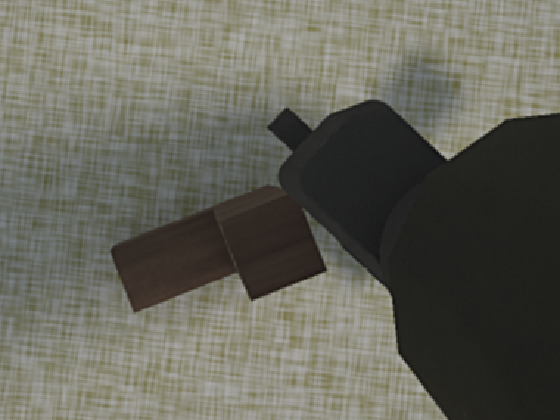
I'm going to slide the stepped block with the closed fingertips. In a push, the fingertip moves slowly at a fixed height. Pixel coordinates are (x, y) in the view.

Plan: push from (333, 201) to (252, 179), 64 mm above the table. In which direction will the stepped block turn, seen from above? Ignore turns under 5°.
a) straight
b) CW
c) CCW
c
